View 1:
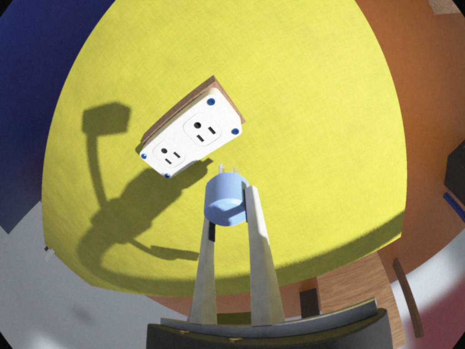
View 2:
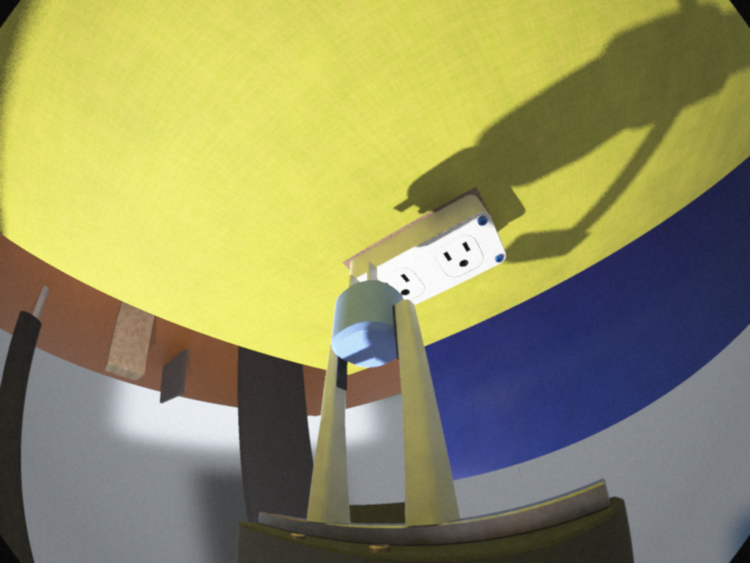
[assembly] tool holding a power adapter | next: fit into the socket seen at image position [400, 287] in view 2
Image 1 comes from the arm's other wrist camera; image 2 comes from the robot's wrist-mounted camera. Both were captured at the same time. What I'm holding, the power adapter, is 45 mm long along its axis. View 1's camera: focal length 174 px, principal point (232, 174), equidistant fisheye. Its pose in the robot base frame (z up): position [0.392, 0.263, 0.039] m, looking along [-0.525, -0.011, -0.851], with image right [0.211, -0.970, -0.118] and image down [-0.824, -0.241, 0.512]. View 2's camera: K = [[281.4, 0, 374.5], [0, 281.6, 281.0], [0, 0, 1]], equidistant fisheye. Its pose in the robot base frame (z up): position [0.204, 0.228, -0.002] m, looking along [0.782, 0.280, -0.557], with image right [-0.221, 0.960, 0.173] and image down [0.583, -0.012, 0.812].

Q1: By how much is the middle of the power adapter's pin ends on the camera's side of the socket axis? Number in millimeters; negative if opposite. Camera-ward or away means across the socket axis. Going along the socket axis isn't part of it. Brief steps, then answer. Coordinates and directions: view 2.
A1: View 2: tip at (369, 276), socket at (400, 287)
View 1: tip at (226, 169), socket at (202, 130)
Let g be the gap along the axis, d the offset away from view 2's camera, and s the offset to the right in view 2
s ≈ -17.2 mm
In view 2 it looks -7.6 mm out along the axis: 0.71 g + 0.71 d + 0.05 s = -7.6
In view 1 it looks 27.1 mm out along the axis: 0.49 g - 0.8 d + 0.33 s = 27.1
Solving: g = 19.5 mm, d = -29.0 mm
So: +29.0
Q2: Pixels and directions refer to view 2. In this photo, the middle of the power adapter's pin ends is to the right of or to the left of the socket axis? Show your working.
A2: Tip at (369, 276), socket at (400, 287)
Gap along the axis ≈ 19.4 mm
Pushed straight in, it lands at (369, 253)
Its miss has a component of 28.3 px to the left
Scale that way ≈ 1.65 px/mm
Offset = 28.3 / 1.65 = 17.2 mm
So: Left
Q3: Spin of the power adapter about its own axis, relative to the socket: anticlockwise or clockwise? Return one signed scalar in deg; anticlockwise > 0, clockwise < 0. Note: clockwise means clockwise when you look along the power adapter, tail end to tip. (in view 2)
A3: +8
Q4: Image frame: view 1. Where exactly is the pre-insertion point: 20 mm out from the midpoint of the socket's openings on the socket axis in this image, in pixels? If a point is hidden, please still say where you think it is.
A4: (199, 143)
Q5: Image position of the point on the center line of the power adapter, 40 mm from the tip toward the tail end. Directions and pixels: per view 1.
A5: (227, 209)
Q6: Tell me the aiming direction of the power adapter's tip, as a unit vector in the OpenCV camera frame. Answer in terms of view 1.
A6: [-0.04, -0.69, 0.72]
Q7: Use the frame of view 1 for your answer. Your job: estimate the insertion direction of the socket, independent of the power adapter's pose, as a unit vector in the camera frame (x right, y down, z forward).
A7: [-0.03, -0.68, 0.73]
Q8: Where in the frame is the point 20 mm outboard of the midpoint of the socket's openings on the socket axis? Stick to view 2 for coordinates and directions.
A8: (403, 310)
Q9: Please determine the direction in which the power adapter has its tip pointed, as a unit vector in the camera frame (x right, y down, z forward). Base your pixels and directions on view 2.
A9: [-0.01, -0.68, 0.73]
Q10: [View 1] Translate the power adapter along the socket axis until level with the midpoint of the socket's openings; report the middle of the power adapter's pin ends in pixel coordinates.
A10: (226, 155)
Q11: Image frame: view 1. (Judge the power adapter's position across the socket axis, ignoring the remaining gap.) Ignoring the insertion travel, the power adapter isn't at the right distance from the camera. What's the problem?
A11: It's too far from the camera.
